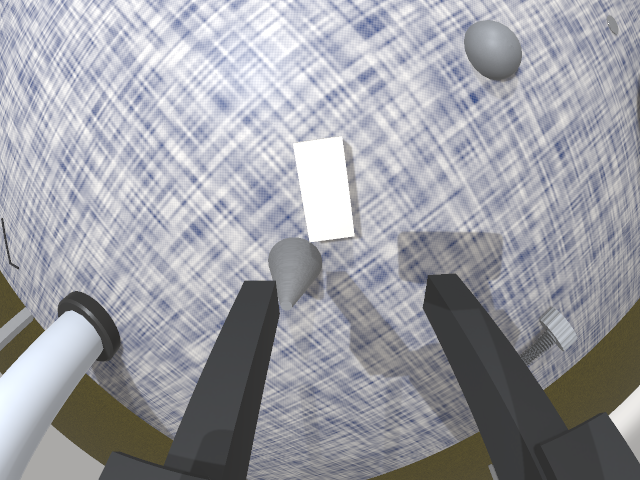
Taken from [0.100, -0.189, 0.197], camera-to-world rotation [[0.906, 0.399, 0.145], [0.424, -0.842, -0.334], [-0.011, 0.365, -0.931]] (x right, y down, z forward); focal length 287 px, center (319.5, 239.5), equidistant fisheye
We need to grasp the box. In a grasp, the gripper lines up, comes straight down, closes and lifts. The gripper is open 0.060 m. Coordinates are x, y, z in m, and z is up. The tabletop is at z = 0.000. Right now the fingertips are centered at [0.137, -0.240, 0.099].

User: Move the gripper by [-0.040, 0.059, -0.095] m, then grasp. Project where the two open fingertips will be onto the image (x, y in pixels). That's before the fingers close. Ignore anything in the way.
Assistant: [278, 122] and [369, 119]

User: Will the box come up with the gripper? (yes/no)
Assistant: no
